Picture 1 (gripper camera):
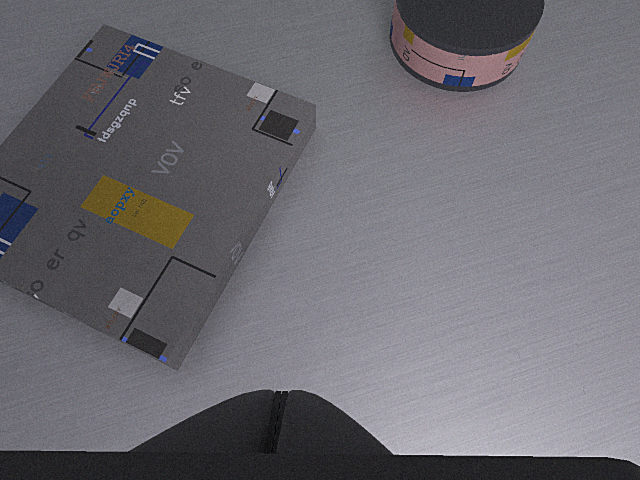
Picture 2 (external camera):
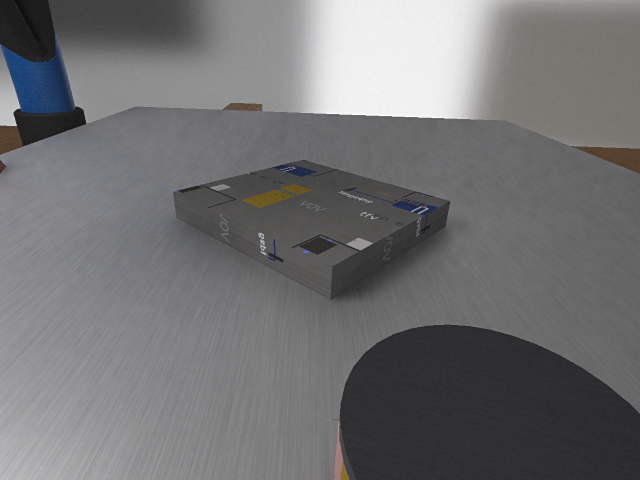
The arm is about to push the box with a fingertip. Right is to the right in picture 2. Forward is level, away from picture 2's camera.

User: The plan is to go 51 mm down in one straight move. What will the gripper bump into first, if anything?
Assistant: Nothing
